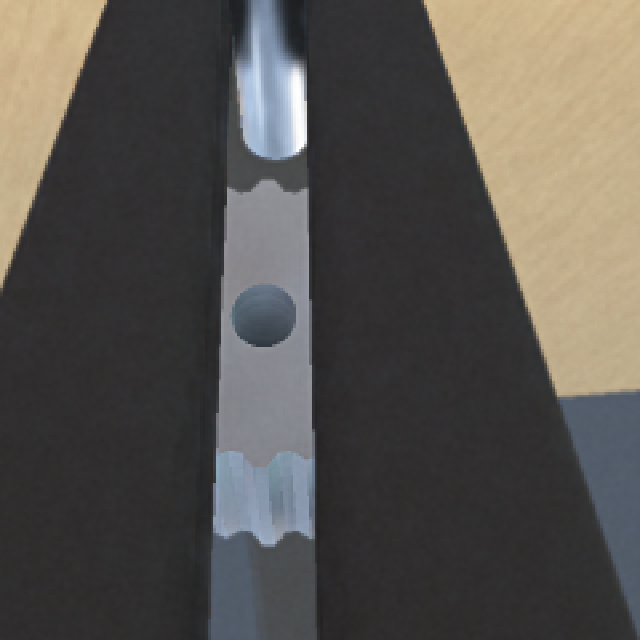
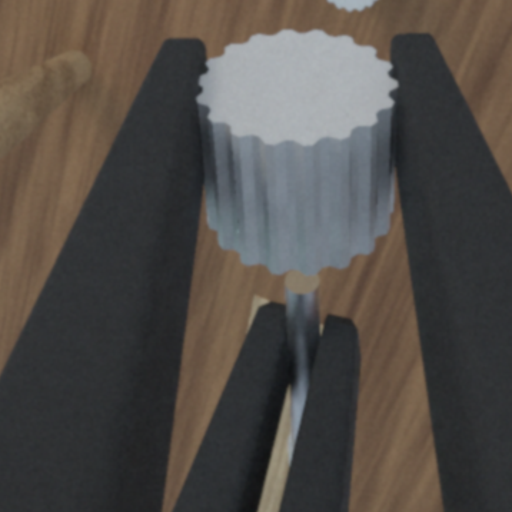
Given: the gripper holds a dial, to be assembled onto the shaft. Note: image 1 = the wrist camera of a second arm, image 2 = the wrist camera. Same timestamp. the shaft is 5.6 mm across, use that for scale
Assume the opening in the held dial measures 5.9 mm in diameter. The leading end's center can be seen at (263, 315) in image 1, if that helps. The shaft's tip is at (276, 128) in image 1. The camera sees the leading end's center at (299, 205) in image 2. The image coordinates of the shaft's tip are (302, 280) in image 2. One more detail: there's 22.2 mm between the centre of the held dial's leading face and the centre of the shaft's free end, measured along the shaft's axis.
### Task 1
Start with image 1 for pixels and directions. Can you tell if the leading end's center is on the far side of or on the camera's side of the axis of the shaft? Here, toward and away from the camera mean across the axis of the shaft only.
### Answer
Camera's side
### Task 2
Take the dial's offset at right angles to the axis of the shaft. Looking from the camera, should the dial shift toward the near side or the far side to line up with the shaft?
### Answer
Far side
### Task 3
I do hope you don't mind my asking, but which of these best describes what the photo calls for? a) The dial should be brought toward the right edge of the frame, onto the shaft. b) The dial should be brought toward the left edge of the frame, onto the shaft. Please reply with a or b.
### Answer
a
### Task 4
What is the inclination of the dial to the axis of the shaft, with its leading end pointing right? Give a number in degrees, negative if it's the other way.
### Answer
0
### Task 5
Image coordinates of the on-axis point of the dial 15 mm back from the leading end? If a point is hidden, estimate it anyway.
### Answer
(270, 379)
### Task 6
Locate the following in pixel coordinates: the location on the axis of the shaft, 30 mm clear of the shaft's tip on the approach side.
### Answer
(287, 283)
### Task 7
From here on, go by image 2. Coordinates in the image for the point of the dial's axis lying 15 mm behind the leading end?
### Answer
(297, 121)
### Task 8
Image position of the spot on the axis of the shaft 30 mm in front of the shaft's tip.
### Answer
(297, 133)
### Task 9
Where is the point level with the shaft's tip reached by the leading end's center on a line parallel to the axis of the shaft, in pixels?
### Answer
(303, 313)
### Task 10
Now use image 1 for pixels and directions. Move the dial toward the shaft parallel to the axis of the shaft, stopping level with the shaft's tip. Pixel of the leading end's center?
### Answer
(252, 201)
